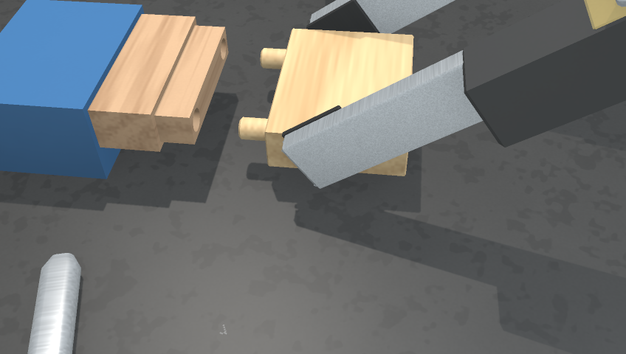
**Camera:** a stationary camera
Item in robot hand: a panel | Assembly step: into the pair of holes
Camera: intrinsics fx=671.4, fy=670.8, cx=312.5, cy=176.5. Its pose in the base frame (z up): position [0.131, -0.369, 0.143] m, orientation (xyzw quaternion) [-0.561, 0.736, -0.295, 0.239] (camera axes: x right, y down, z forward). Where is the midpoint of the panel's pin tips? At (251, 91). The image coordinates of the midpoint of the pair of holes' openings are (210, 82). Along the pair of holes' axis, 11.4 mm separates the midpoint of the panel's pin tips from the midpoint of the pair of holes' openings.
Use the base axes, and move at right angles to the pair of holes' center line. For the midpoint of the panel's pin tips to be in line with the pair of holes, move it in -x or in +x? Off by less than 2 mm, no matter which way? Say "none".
-x
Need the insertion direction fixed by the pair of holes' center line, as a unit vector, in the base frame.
[0.38, 0.93, 0.00]
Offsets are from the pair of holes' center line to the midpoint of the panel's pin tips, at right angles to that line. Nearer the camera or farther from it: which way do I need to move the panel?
Nearer the camera.
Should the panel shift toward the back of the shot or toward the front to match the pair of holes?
Toward the front
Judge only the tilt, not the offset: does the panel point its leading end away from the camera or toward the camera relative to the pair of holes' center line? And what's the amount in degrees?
0 degrees
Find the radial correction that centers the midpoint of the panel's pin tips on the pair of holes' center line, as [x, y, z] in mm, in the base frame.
[-3.9, 1.6, 5.8]
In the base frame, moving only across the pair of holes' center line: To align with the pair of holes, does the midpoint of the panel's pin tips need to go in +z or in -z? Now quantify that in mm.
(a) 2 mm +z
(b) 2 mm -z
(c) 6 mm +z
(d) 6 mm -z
c
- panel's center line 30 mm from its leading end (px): (347, 97)
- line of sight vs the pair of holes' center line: 75 degrees
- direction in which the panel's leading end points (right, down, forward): [-0.99, -0.08, 0.10]
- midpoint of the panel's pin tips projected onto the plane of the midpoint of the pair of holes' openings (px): (216, 88)
